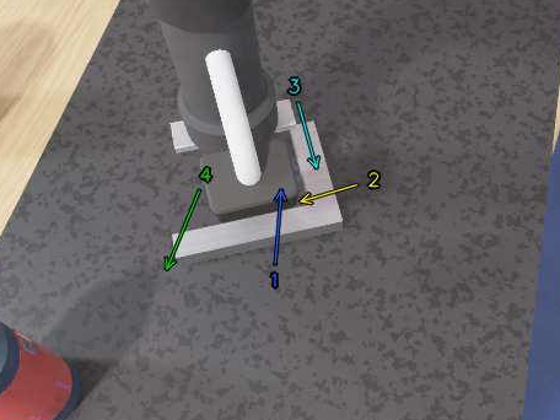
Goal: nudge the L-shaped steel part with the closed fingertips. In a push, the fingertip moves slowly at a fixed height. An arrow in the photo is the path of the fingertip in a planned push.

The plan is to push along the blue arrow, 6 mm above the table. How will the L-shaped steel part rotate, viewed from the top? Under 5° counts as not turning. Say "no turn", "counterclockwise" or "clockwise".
no turn
